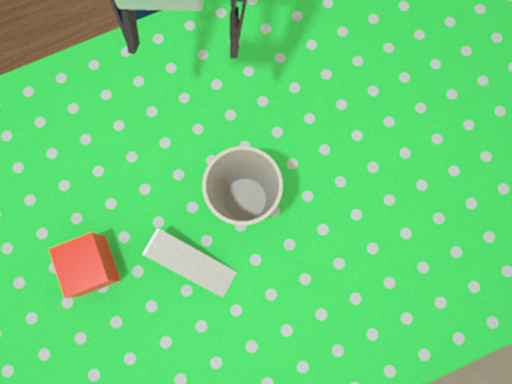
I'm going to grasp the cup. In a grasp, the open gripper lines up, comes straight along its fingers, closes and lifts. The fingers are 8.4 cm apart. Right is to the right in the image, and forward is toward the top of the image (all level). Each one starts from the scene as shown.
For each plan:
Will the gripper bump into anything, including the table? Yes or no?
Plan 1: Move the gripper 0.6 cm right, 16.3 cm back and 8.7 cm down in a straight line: Yes
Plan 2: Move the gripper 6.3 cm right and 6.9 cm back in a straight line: No
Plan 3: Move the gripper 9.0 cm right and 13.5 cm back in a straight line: No
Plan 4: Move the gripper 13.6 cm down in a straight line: No
